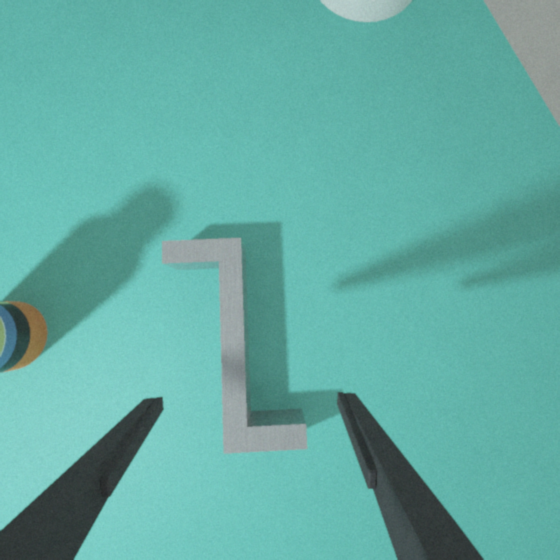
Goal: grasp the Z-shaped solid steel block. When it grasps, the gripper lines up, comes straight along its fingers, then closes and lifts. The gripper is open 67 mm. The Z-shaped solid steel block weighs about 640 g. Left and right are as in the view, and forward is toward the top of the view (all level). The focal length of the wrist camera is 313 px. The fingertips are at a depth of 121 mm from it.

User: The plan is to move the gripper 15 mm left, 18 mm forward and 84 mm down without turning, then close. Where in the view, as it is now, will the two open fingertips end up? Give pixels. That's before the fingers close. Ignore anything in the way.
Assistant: [187, 337] and [289, 335]

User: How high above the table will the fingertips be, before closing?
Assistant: 11 mm

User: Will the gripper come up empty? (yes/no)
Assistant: no

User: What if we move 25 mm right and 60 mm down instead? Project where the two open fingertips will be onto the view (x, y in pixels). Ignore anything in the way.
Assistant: [243, 372] and [358, 369]

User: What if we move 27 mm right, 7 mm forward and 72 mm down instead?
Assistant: [249, 357] and [356, 355]

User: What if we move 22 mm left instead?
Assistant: [105, 403] and [279, 398]

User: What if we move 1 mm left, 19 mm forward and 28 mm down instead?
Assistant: [184, 344] and [323, 341]
